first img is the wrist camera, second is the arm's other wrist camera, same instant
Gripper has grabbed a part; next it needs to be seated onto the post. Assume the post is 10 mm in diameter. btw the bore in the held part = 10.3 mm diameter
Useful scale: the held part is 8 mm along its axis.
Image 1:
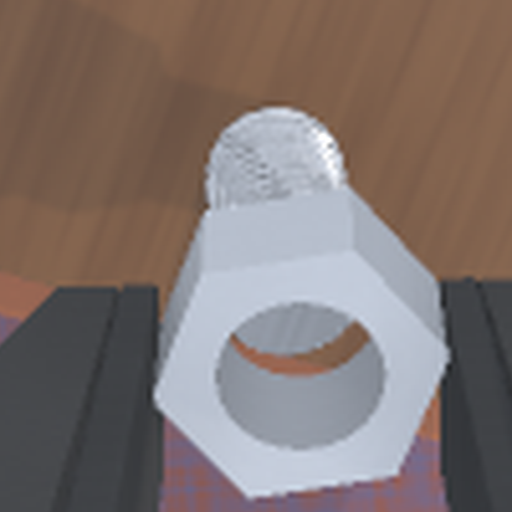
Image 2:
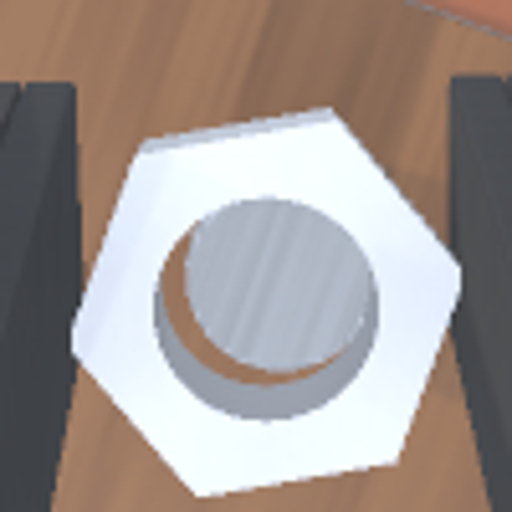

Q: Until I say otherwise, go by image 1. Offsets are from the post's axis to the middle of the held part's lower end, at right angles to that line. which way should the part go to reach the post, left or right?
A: left
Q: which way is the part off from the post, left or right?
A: right
